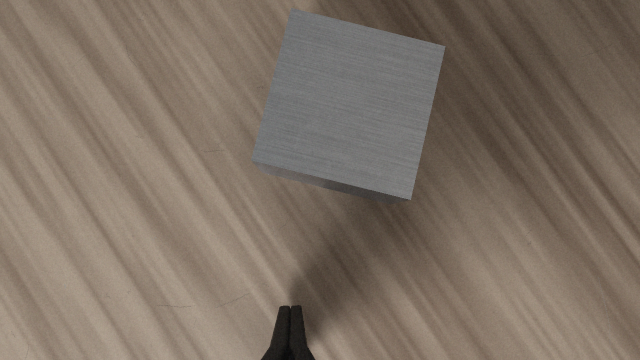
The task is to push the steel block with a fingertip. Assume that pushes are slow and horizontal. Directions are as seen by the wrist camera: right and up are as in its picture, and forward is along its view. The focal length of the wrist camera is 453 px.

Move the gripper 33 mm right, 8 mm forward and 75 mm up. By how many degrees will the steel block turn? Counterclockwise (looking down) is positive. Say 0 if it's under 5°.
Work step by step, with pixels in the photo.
The push goes from [291, 332] to [374, 139].
In the photo, it goes mostly up.
The center of mass is at [345, 115]. Projected to the push's height, it's at [342, 123].
The push's line passes right of the center of mass.
Pushing up, right of the center of mass, turns it counterclockwise.
Answer: 31
